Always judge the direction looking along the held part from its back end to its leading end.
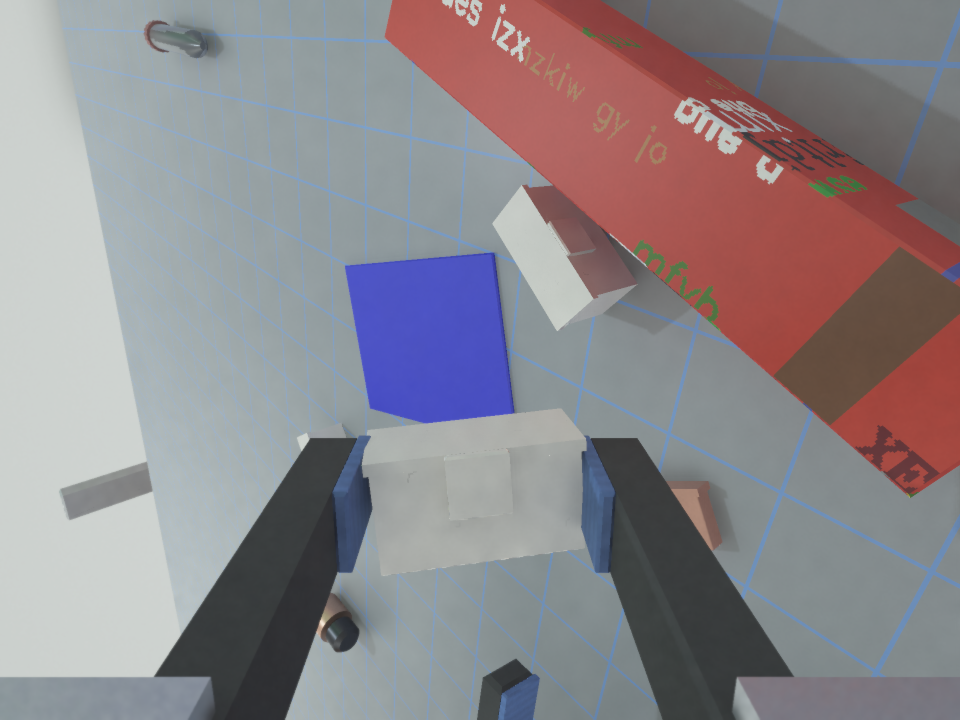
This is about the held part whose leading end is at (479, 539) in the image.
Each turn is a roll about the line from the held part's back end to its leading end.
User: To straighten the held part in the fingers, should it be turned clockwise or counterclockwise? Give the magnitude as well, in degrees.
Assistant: clockwise, 7 degrees
